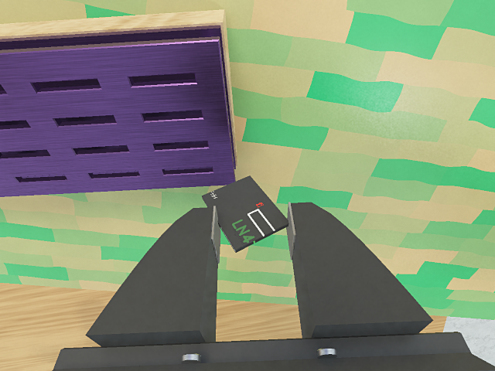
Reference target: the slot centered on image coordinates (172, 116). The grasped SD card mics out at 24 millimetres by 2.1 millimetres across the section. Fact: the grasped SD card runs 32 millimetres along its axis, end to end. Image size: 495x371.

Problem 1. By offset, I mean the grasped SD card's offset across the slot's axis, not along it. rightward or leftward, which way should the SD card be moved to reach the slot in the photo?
leftward
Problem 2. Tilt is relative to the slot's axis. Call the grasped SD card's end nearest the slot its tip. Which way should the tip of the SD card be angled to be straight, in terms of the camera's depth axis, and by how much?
Toward the camera, 9°
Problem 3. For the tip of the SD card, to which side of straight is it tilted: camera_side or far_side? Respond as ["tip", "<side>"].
["tip", "far_side"]
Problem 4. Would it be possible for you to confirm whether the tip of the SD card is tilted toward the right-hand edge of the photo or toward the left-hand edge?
It is tilted toward the left-hand edge.
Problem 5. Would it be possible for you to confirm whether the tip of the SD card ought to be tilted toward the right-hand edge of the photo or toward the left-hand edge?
It ought to be tilted toward the right-hand edge.
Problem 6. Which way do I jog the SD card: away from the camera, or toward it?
toward
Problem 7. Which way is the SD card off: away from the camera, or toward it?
away
